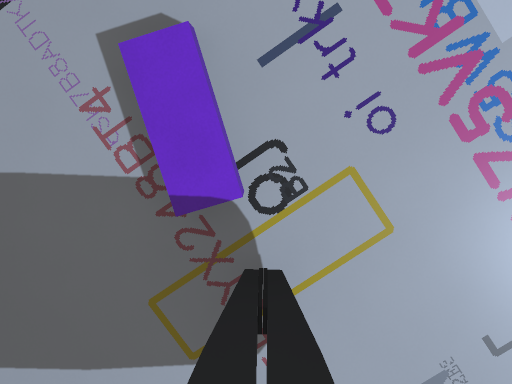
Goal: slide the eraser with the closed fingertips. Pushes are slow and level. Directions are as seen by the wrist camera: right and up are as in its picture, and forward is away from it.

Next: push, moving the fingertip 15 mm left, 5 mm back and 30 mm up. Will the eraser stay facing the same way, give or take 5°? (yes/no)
yes
